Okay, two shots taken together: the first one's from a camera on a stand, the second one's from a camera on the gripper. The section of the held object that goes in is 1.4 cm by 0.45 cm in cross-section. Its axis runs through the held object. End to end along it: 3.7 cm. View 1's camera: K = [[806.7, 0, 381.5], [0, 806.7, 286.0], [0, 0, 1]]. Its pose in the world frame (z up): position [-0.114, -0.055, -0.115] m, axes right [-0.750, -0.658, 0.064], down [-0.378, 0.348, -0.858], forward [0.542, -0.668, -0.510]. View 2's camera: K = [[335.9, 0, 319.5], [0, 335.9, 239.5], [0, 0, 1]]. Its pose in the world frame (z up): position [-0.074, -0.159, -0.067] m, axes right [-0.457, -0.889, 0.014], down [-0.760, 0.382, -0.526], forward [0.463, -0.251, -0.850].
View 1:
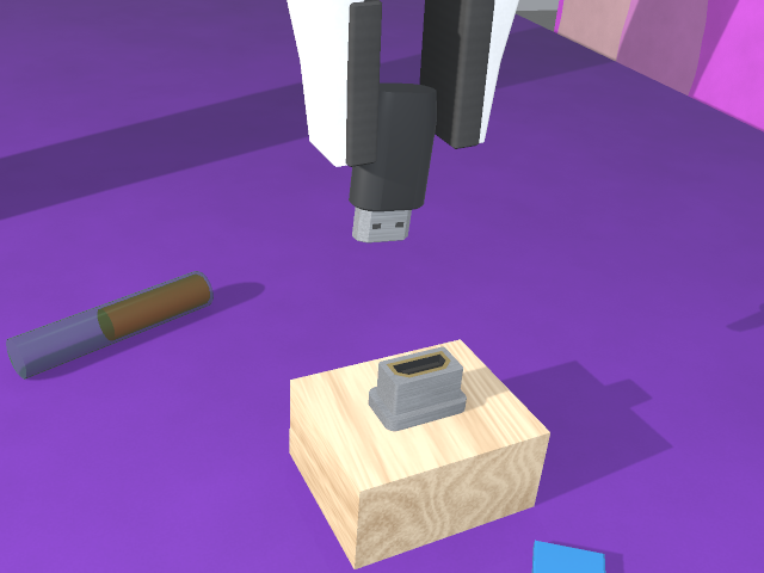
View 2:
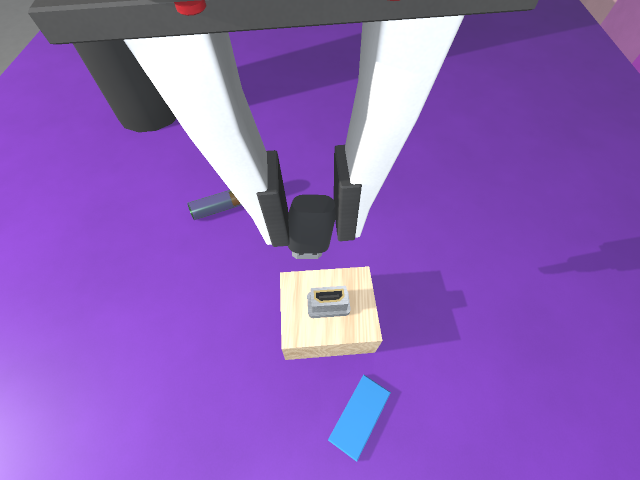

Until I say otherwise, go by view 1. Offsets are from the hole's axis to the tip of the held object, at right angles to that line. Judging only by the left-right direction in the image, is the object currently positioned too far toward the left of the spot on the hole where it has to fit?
Yes

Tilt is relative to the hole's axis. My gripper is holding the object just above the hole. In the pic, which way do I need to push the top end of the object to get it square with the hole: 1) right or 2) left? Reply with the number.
2

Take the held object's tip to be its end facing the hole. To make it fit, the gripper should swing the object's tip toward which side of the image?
Right

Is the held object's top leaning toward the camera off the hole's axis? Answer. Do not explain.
no
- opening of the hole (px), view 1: [421, 365]
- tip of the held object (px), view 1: [381, 238]
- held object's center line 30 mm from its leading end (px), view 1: [397, 116]
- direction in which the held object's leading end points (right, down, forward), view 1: [-0.12, 0.90, 0.42]
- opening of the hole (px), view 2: [329, 295]
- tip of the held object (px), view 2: [307, 255]
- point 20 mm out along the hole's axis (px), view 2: [330, 280]
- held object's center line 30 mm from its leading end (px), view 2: [312, 214]
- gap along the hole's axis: 36.9 mm
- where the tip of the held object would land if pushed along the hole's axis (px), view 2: [308, 287]
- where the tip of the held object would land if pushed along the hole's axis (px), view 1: [372, 361]

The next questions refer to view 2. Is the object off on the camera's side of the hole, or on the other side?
the other side
